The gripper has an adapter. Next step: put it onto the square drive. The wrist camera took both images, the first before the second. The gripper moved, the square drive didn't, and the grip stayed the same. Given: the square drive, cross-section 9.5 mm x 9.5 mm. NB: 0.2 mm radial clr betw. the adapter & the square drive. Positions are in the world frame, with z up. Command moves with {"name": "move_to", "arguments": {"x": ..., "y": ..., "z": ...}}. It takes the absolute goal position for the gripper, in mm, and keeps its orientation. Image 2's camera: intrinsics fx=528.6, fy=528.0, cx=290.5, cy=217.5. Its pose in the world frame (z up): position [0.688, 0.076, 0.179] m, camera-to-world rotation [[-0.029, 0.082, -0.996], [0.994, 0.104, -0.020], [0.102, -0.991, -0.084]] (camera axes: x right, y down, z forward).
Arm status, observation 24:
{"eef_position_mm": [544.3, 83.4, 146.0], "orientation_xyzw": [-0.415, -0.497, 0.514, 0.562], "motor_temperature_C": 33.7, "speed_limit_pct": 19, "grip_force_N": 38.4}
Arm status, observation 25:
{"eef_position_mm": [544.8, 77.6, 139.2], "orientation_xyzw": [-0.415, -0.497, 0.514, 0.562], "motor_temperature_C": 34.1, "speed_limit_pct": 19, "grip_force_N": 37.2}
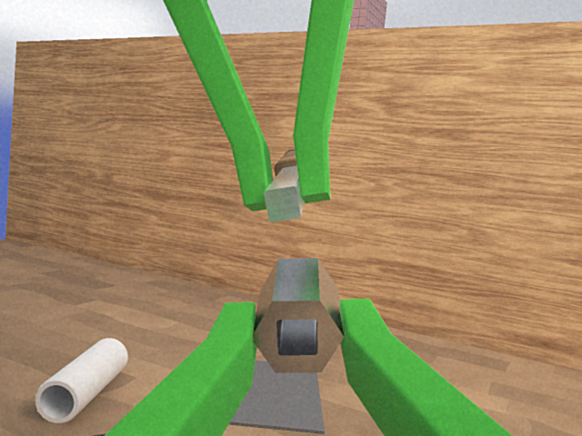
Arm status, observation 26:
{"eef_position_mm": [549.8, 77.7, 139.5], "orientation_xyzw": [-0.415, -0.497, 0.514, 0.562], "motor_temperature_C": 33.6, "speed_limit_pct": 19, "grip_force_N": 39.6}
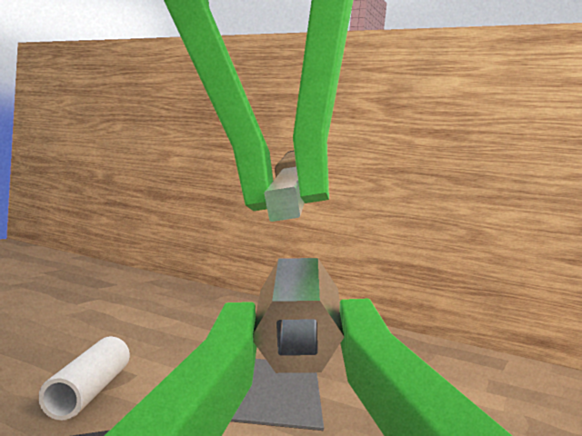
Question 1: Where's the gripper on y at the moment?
77.7 mm

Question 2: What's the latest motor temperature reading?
33.6 C
